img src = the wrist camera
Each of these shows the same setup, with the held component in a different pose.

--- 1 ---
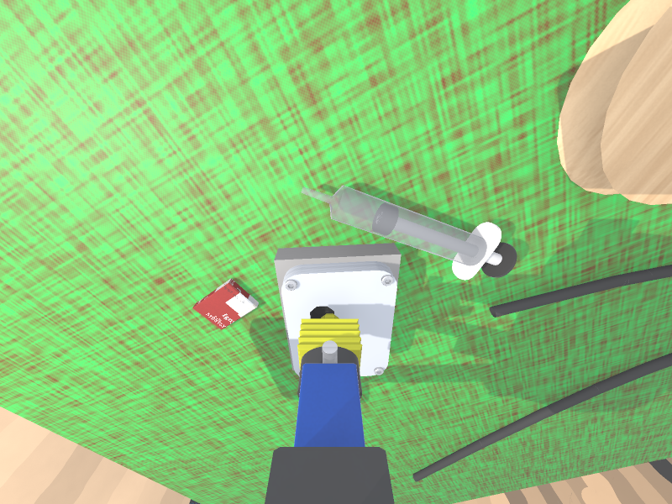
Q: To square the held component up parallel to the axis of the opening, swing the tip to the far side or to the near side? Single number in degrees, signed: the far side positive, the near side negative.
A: 2
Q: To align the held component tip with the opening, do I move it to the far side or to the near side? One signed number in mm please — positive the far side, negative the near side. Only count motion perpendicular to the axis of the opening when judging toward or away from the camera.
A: 1.5
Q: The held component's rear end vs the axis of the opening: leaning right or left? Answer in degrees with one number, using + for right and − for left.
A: -2
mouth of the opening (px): [322, 315]
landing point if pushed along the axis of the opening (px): [329, 313]
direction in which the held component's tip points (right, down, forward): [0.00, -0.49, 0.87]

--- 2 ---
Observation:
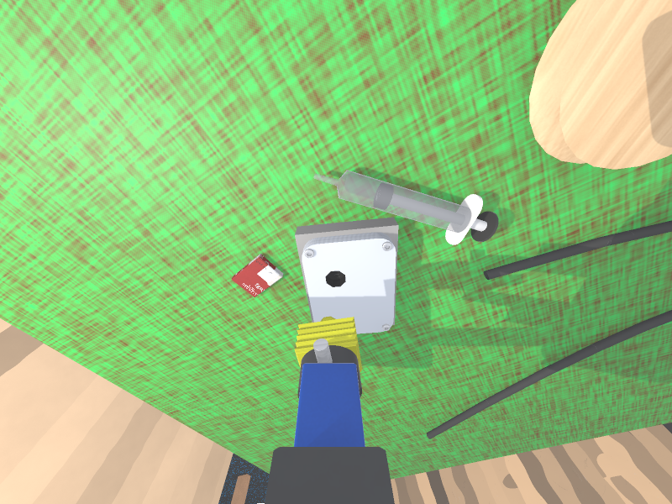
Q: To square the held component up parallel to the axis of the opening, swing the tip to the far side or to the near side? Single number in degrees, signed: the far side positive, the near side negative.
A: -4
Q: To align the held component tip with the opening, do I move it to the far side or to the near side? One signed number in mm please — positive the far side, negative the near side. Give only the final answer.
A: -0.4
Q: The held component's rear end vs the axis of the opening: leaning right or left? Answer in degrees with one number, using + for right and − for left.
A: 1
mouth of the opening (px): [335, 279]
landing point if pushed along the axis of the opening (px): [329, 279]
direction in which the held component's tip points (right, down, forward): [-0.02, -0.43, 0.90]
